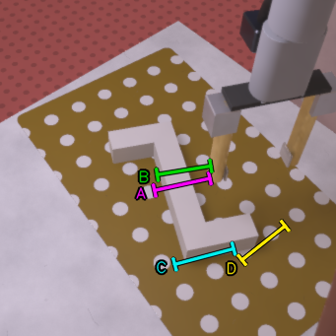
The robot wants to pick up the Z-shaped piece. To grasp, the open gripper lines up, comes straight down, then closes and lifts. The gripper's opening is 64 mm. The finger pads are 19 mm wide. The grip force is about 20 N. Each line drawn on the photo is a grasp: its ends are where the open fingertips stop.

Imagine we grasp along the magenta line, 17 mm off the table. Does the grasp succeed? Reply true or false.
true
